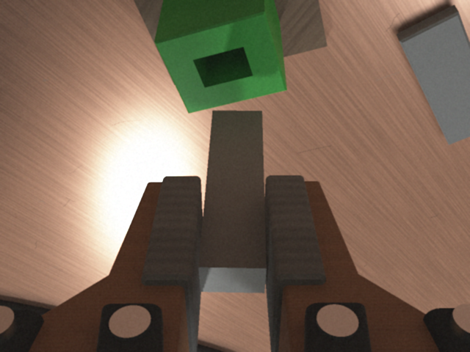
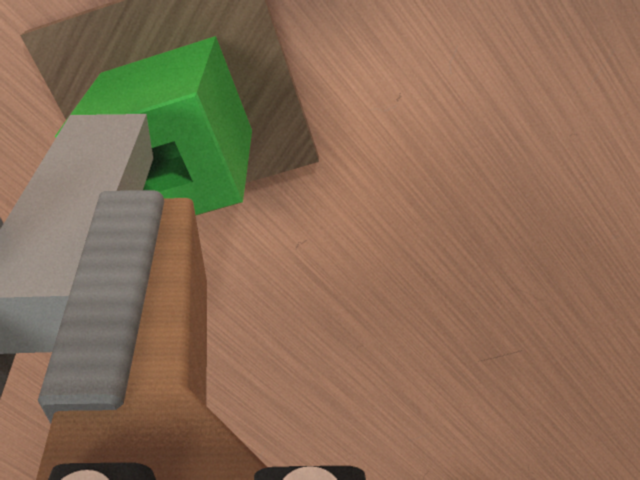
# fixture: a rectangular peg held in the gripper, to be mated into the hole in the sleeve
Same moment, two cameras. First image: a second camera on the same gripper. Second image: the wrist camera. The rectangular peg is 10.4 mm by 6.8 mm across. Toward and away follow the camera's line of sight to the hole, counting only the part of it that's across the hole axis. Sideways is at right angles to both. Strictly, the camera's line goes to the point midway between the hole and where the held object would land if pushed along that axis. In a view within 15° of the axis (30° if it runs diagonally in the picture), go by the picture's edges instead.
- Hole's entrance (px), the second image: (151, 171)
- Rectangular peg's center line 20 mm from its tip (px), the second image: (77, 213)
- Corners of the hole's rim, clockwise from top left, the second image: (108, 160), (174, 141), (193, 181), (129, 200)
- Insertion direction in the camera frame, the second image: [-0.03, -0.54, 0.84]
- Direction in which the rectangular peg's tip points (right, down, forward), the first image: [0.02, -0.70, 0.71]
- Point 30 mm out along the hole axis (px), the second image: (107, 285)
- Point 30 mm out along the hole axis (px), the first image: (219, 170)
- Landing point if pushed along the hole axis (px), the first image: (237, 102)
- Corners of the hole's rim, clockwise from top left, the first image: (192, 60), (243, 46), (253, 75), (204, 87)
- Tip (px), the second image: (112, 137)
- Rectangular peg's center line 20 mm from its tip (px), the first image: (235, 190)
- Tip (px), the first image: (237, 123)
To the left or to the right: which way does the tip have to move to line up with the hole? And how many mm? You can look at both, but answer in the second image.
7.1 mm right
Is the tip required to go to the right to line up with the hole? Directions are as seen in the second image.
Yes
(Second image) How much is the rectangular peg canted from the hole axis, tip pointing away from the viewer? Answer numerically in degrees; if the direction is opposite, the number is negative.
-1
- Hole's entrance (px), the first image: (223, 68)
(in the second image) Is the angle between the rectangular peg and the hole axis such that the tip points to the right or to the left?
Left
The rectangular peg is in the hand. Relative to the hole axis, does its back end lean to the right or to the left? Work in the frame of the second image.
Right
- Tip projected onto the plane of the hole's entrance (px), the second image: (123, 117)
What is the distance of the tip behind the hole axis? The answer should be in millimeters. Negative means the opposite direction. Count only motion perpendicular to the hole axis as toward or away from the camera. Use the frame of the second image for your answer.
-6.4
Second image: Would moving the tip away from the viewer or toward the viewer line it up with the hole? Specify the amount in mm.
6.4 mm away
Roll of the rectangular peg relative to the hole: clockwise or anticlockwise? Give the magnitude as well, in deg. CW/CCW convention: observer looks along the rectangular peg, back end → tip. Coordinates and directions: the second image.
17° clockwise
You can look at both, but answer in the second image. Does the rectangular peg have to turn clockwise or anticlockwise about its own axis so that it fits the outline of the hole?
Anticlockwise
